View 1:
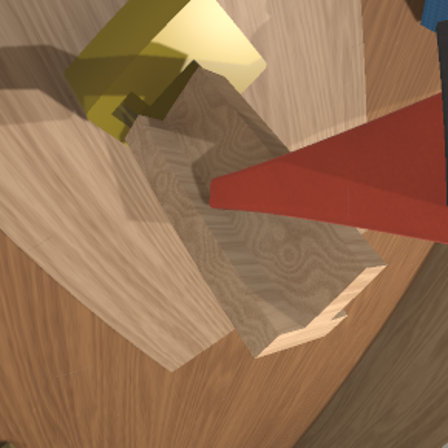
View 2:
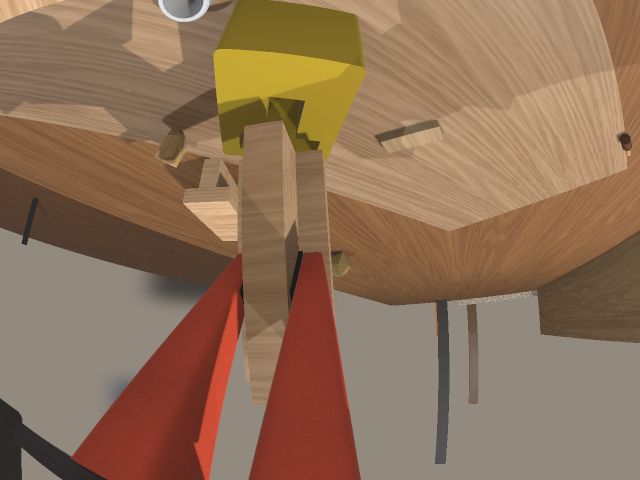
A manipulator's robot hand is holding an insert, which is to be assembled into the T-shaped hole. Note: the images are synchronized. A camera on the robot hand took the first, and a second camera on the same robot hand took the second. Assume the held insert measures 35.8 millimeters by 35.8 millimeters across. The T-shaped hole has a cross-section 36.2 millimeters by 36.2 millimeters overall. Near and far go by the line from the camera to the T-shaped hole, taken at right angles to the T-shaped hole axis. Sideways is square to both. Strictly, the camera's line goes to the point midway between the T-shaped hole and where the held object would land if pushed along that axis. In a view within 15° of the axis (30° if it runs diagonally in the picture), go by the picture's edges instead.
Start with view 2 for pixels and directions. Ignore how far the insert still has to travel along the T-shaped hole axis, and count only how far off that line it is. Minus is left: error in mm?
-2 mm
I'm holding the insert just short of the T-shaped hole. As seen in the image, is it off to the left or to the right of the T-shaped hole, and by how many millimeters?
To the left, 2 mm
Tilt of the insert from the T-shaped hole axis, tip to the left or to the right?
left
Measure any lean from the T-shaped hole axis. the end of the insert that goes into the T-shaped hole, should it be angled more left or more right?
right
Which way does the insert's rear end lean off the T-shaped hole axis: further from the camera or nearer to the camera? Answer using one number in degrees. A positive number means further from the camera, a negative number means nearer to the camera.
6
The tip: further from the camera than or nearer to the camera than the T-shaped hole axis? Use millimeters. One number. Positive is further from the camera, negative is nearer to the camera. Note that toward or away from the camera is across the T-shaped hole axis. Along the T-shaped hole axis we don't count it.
-2
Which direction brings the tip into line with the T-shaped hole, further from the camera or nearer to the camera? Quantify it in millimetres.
further, 2 mm
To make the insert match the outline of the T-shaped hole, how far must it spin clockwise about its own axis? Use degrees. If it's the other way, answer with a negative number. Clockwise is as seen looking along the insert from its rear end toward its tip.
18
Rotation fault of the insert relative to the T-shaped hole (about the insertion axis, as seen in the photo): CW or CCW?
CCW
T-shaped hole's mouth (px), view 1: (172, 102)
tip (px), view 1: (186, 110)
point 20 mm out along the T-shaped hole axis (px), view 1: (195, 127)
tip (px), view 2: (275, 146)
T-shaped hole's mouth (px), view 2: (281, 127)
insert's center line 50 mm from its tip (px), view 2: (278, 274)
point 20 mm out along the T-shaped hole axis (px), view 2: (277, 167)
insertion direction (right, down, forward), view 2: [0.00, -0.96, 0.29]
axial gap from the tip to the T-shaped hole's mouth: 12 mm
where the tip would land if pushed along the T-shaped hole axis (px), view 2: (277, 124)
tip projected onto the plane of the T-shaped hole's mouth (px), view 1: (173, 96)
